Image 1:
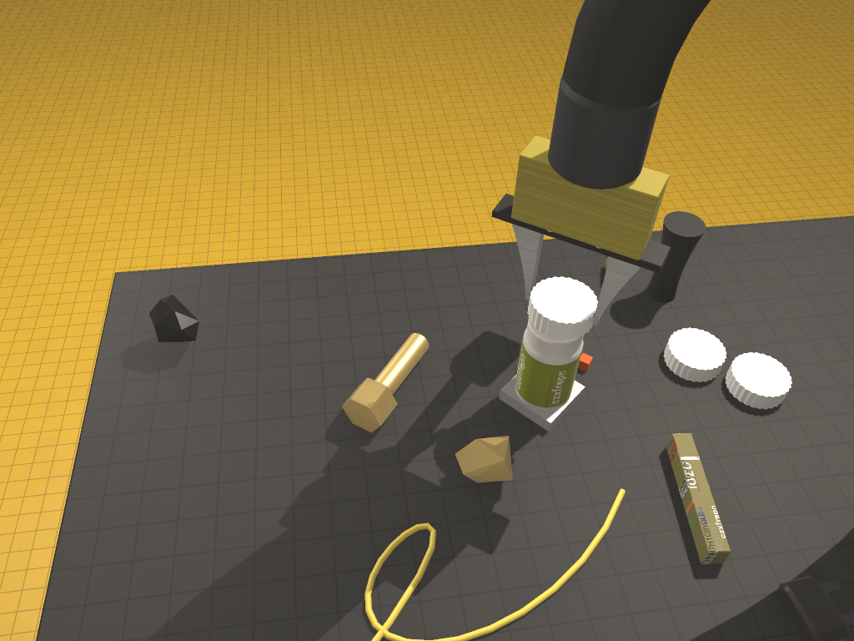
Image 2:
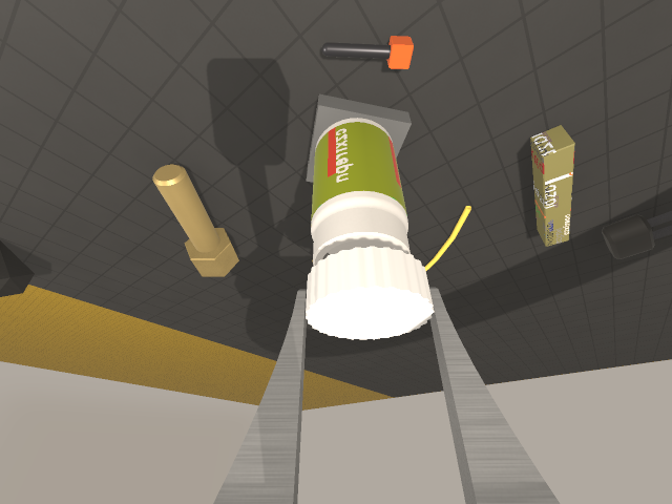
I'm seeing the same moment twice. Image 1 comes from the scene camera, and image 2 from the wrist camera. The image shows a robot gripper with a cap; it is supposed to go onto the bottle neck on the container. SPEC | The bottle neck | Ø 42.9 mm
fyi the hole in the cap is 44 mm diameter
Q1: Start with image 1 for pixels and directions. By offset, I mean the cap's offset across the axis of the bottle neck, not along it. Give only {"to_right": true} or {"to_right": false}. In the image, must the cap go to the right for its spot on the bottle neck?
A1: {"to_right": false}
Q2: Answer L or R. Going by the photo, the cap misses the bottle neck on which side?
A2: R
